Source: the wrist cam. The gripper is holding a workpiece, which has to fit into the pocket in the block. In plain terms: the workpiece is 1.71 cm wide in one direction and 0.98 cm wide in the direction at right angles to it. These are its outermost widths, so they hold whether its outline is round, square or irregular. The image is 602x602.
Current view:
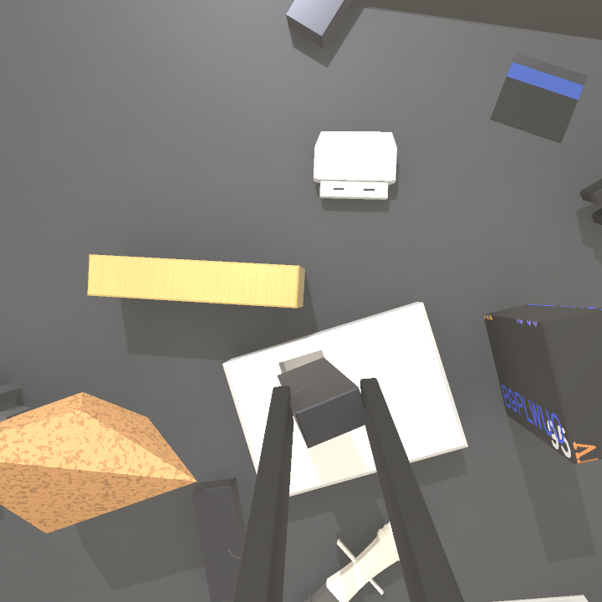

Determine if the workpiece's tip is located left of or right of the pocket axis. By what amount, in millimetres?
2.2 mm right
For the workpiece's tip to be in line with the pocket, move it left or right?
left
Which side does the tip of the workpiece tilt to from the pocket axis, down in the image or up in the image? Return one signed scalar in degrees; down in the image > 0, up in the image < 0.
-2.0
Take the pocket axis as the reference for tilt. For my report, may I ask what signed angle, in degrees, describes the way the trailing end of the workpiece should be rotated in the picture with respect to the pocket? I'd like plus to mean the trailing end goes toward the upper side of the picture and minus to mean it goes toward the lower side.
+2.0°
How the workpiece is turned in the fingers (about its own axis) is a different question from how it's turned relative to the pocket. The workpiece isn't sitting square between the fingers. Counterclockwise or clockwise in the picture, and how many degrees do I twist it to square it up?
Clockwise, 14.5°
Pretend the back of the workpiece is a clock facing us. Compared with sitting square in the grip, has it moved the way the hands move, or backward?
It has moved backward, 14.5°.
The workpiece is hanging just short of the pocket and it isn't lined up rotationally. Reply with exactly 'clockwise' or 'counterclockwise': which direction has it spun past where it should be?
counterclockwise
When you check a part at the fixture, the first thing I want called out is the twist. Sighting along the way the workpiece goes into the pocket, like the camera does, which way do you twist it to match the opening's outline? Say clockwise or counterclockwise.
clockwise
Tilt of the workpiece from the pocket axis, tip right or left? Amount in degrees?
13.0° left
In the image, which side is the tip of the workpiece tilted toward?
Left
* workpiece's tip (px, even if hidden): (305, 379)
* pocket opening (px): (304, 369)
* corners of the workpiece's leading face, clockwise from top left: (278, 375), (322, 358), (331, 382), (287, 399)
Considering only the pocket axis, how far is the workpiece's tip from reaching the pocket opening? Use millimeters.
Unclear from nearly end-on: about 16 to 37 mm. A look from the side would settle it.
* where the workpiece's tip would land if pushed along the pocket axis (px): (309, 369)
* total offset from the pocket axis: 2.2 mm
